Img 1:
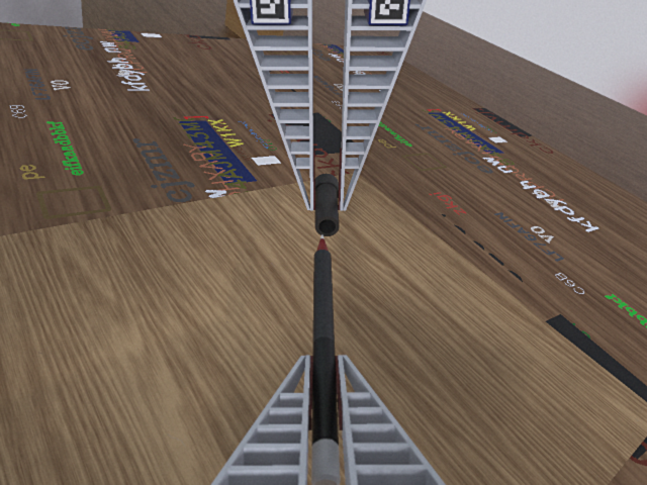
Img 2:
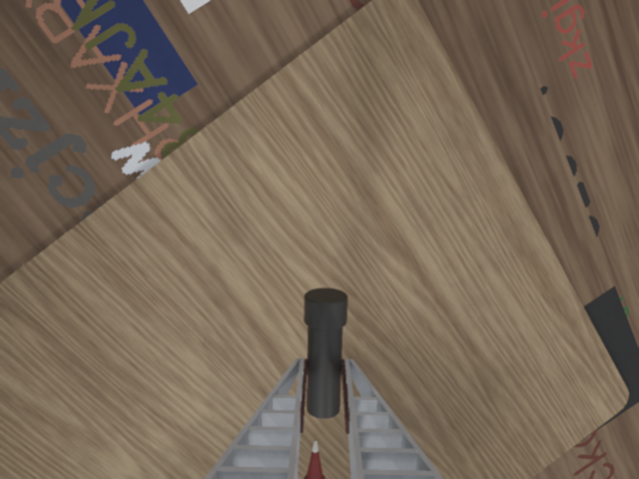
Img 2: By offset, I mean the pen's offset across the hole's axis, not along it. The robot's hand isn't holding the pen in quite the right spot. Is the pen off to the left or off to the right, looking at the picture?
It's off to the left.
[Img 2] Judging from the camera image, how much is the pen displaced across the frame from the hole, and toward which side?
2.8 mm toward the left
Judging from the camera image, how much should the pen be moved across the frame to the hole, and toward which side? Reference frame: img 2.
2.8 mm toward the right
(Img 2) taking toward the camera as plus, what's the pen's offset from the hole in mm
+2.9 mm
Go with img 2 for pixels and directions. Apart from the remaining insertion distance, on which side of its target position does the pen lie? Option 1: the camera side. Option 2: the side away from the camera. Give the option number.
1
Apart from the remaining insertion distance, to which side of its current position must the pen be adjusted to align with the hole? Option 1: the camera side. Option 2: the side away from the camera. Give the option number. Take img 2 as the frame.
2
